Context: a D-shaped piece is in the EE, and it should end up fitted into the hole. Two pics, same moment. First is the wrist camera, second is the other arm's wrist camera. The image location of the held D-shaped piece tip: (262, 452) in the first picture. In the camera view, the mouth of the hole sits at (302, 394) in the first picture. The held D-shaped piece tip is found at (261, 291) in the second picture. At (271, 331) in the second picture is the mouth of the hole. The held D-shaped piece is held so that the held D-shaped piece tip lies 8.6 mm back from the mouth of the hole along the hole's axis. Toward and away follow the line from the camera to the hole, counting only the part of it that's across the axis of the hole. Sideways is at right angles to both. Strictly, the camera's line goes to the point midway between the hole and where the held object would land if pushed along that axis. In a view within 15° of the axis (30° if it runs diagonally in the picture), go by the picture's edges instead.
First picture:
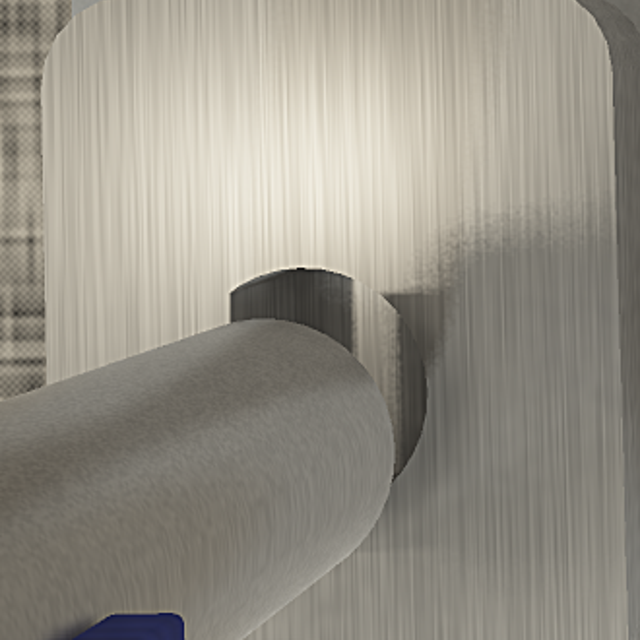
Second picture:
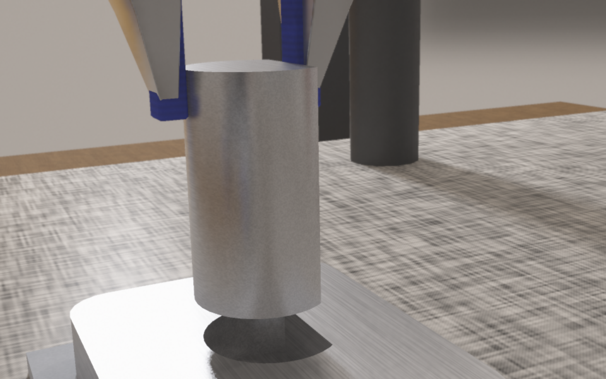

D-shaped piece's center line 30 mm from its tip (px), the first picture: (49, 569)
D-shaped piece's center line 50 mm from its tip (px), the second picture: (254, 80)
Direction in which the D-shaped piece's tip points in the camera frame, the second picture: [0.02, 0.97, 0.24]
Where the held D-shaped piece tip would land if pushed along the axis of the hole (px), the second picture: (262, 324)
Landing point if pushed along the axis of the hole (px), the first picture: (306, 428)

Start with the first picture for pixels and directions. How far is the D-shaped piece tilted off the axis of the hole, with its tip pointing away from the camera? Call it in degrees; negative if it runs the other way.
0

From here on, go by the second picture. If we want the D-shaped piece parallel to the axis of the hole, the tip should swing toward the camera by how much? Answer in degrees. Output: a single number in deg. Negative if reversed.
0
